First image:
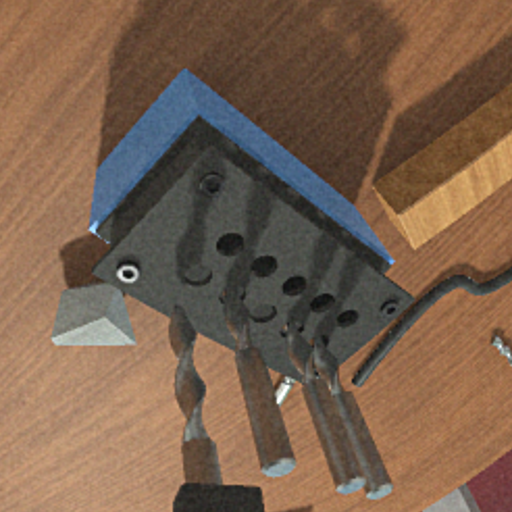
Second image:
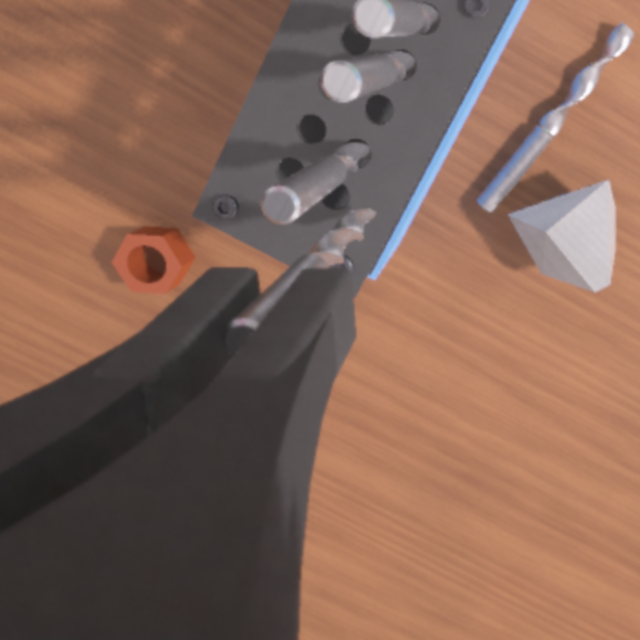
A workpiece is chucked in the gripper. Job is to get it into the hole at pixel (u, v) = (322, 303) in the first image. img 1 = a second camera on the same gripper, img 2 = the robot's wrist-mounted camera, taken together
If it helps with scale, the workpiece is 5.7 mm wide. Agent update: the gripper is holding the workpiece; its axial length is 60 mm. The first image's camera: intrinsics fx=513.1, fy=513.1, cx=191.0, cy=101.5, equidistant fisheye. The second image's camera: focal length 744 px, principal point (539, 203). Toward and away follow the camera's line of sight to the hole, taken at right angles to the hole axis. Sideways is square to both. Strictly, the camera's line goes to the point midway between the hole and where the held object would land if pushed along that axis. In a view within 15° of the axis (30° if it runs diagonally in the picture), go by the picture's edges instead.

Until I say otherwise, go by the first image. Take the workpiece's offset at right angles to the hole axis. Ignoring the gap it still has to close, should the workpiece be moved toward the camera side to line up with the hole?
No
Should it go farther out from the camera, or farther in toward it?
Farther out from the camera, 15.4 mm.
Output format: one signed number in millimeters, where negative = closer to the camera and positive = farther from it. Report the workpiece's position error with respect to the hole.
-15.4
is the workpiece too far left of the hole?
yes
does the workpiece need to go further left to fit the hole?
no
